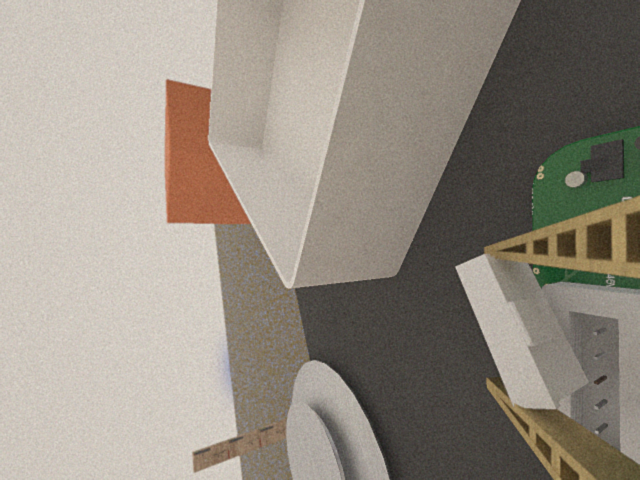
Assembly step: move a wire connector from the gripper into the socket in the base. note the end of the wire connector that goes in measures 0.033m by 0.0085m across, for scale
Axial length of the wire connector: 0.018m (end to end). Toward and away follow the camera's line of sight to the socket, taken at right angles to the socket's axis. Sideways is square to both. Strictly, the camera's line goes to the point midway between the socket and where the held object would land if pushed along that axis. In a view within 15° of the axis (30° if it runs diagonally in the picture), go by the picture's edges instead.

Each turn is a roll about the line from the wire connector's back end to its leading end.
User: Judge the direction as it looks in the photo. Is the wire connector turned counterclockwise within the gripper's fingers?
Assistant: yes

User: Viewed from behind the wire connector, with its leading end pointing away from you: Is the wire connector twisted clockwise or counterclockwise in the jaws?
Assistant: counterclockwise
